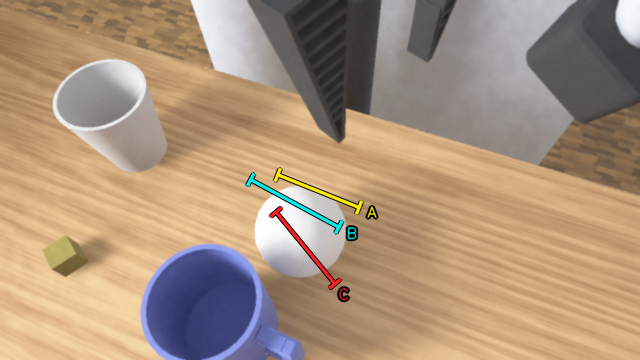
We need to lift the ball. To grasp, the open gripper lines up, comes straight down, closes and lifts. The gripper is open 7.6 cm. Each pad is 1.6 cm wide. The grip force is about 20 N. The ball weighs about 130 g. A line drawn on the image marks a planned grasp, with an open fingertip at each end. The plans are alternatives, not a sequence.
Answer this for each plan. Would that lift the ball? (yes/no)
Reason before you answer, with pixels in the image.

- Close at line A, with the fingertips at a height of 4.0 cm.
Open fingertips: (277, 174) and (359, 207)
Way in: clear.
The fingers overlap it by 1.9 cm from their tips.
They only catch its edge, so the first finger pushes it aside.
Answer: no

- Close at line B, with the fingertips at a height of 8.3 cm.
Open fingertips: (250, 179) and (338, 227)
Way in: clear.
Between the pads: nothing. They close 1.0 cm short of it.
Answer: no
